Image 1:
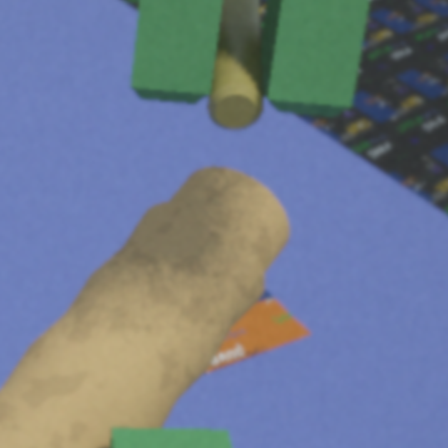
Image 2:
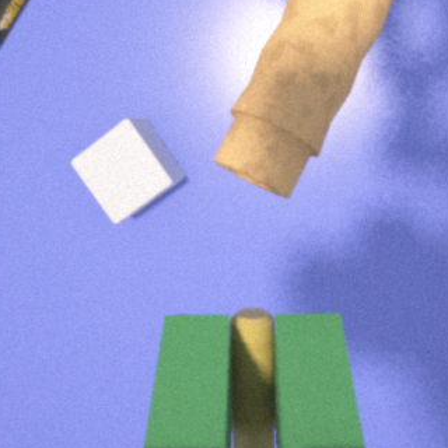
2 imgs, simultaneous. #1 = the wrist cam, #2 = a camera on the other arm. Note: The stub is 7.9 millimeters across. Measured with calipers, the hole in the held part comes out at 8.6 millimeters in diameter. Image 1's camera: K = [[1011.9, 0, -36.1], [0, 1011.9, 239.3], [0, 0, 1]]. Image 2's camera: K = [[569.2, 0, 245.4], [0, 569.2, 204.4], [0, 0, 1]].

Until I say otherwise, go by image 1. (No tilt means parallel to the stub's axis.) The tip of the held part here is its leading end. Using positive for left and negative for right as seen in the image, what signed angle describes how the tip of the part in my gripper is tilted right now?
-29°
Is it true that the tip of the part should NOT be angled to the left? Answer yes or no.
no
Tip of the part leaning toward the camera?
Yes
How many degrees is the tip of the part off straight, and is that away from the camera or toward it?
8°, toward the camera
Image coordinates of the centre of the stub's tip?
(235, 111)
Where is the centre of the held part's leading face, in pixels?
(236, 211)
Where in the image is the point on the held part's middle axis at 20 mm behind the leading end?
(150, 318)
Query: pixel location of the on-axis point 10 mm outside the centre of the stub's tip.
(235, 150)
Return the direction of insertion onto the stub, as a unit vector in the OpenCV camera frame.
[0.20, -0.62, 0.76]
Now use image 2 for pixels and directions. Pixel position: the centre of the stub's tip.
(252, 313)
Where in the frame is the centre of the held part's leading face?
(250, 180)
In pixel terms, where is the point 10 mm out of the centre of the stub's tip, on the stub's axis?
(251, 259)
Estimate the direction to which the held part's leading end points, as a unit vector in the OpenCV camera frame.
[-0.45, 0.89, -0.03]
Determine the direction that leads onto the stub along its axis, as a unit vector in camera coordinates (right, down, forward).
[0.01, 0.98, 0.18]
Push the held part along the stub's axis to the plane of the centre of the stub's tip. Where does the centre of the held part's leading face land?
(252, 313)
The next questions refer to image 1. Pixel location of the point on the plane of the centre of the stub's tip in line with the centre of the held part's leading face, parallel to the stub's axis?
(235, 110)
